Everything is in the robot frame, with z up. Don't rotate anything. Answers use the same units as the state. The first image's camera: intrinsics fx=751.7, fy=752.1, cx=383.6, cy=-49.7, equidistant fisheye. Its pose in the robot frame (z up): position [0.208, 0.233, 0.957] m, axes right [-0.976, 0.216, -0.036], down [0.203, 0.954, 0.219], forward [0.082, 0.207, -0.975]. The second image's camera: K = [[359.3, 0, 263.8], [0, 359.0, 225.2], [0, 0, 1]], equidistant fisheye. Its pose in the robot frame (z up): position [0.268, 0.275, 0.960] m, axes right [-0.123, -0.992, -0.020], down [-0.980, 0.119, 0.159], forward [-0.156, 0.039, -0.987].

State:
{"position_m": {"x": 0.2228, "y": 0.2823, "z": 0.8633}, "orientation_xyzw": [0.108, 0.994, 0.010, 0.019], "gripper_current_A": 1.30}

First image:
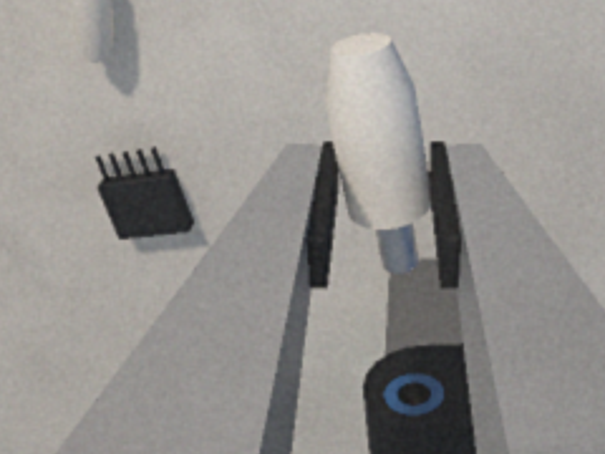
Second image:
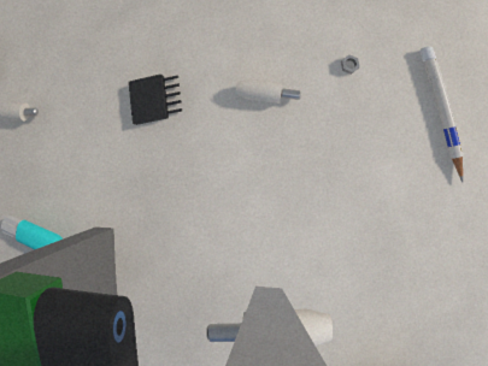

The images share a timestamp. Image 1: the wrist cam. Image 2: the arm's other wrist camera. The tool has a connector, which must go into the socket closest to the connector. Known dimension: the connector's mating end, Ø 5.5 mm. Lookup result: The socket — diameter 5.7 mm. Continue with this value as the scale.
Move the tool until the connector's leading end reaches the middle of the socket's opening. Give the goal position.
{"x": 0.2264, "y": 0.3100, "z": 0.8633}

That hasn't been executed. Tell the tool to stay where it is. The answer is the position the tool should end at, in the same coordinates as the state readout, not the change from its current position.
{"x": 0.2228, "y": 0.2823, "z": 0.8633}
